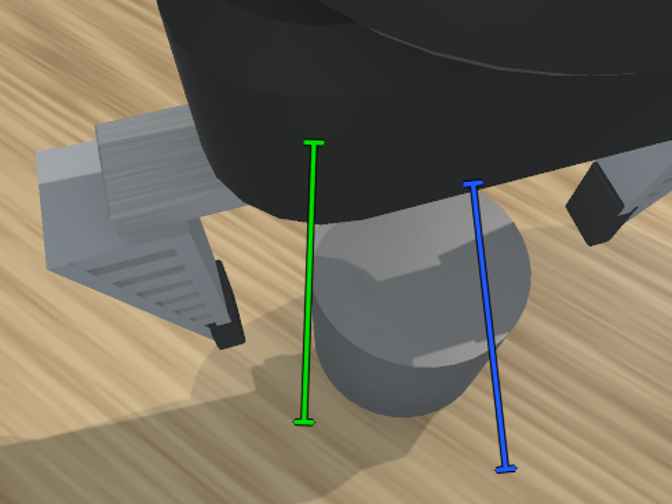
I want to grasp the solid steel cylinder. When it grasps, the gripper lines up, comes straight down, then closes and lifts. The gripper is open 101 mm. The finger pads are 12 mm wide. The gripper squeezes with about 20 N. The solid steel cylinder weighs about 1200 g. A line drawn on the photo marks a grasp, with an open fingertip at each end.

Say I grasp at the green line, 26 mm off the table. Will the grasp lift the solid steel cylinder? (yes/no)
no
